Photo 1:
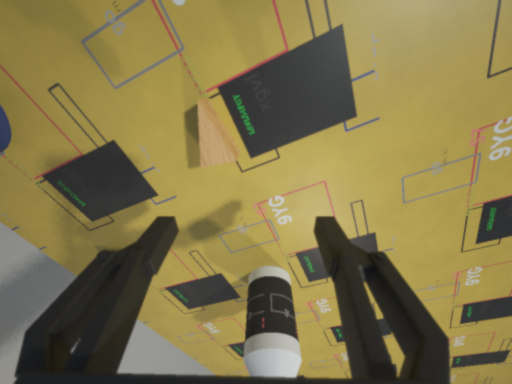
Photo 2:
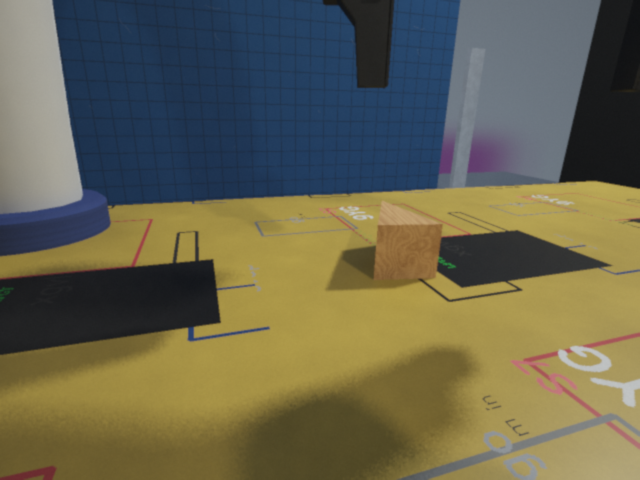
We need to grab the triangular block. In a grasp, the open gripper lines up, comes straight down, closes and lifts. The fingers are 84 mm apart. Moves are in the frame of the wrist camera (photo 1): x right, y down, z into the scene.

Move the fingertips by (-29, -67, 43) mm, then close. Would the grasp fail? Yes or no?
No

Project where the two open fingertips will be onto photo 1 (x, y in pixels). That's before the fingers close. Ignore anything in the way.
(162, 135) and (263, 134)
